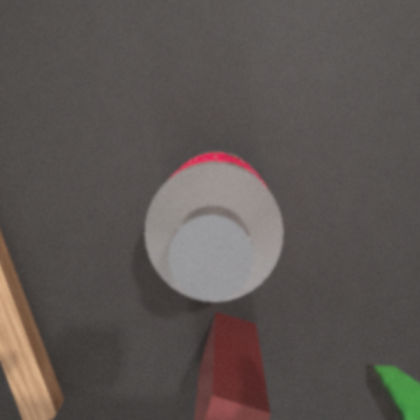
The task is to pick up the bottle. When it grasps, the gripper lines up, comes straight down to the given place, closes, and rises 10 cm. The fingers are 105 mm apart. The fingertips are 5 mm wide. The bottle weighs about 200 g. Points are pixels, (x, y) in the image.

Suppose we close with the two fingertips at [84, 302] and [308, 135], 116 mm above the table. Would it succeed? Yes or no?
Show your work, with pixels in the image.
Way in: clear.
The fingers overlap it by 25 mm from their tips.
They meet a corner or a slope.
That's too steep for friction to hold.
Answer: No
